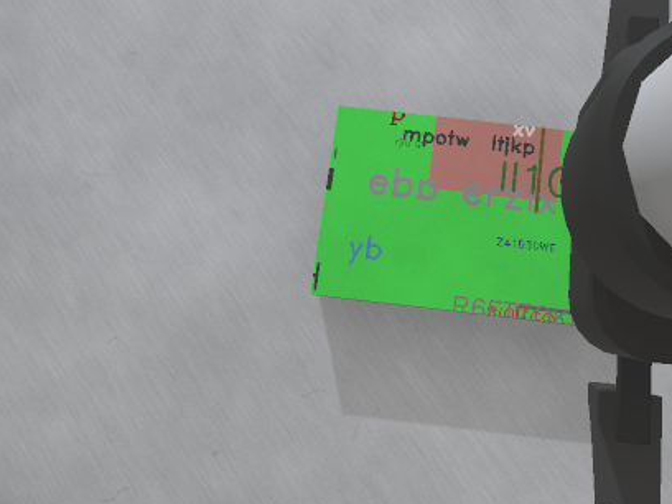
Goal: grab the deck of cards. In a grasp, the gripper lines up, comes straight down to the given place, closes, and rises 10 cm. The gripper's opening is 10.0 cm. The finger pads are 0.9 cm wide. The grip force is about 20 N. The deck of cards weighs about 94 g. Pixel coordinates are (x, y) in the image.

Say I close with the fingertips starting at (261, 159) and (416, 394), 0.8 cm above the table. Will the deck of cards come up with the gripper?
No.
